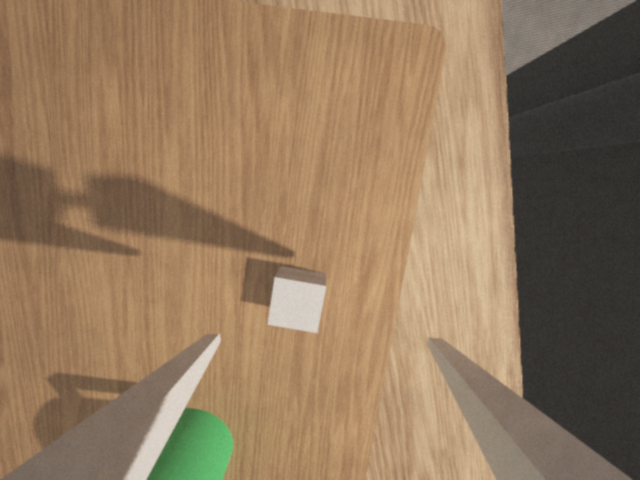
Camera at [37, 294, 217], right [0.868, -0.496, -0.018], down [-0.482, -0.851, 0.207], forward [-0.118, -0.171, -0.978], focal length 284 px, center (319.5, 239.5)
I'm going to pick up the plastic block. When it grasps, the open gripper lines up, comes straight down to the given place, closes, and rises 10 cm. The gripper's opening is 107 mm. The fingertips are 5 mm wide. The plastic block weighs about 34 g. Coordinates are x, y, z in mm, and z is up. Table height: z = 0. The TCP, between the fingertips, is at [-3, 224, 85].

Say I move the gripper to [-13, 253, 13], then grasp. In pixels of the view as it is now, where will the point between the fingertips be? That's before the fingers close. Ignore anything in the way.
[293, 262]

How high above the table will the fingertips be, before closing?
13 mm

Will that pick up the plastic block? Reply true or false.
false
